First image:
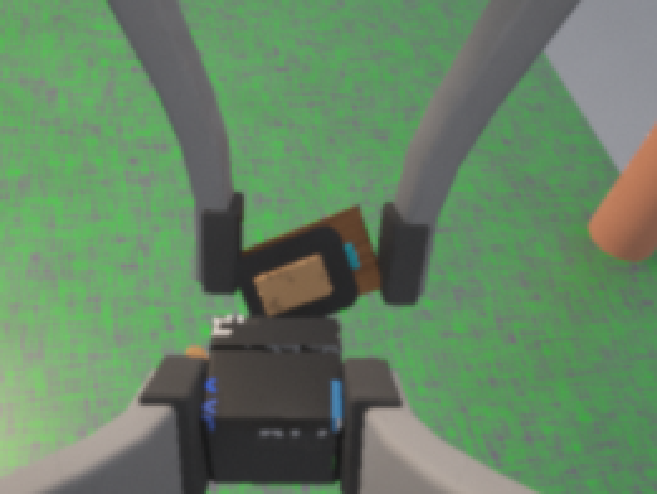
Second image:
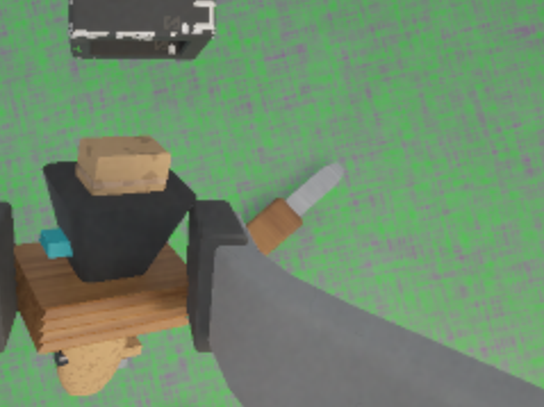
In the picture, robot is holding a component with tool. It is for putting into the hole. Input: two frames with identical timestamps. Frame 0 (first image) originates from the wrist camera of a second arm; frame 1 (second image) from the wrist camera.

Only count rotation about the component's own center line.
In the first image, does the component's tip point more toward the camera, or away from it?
toward
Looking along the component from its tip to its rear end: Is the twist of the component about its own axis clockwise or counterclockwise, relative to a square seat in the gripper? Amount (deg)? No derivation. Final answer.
counterclockwise, 24.6°
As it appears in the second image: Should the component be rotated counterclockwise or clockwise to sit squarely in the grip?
clockwise
